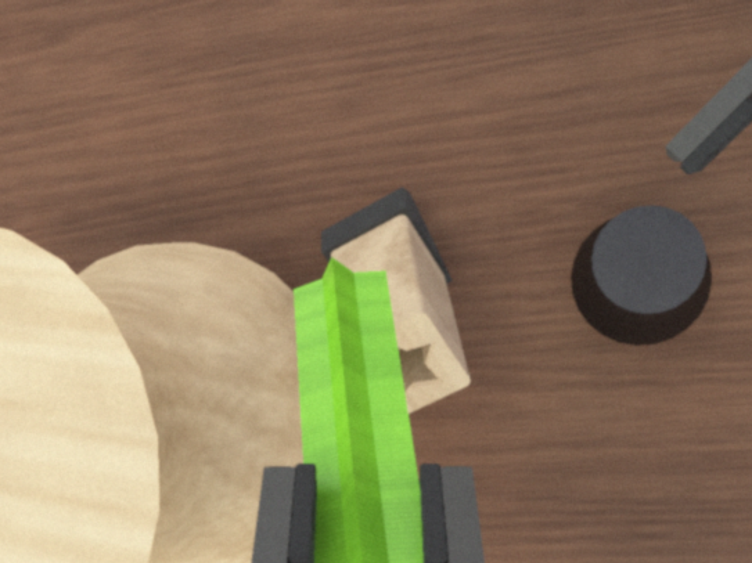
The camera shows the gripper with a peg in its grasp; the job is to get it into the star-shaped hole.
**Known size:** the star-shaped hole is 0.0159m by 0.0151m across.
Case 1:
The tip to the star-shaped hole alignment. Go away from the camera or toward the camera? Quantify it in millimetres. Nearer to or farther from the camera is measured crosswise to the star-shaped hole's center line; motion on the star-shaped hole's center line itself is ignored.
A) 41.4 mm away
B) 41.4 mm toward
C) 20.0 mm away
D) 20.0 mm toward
A
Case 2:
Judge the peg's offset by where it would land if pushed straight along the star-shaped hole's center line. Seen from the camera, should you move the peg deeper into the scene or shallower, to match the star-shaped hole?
Deeper
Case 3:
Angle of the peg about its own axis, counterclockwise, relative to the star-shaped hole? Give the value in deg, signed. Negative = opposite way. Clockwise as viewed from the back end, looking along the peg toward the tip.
-18
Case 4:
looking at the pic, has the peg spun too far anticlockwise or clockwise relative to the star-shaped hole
clockwise
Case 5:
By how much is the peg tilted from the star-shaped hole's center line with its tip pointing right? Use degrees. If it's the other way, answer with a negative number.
-1
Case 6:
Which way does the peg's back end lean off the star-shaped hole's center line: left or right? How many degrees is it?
Right, 1 deg
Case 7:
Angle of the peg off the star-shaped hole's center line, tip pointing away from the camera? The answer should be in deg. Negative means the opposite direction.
-15
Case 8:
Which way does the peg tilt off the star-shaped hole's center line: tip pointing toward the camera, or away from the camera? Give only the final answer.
Toward
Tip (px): [342, 290]
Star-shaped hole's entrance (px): [403, 370]
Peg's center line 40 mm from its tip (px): [368, 532]
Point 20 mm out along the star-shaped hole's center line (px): [413, 435]
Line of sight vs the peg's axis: 48 deg
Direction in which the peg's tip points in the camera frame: [-0.10, -0.76, 0.64]
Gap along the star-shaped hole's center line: 30.2 mm
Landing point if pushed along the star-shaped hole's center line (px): [337, 199]
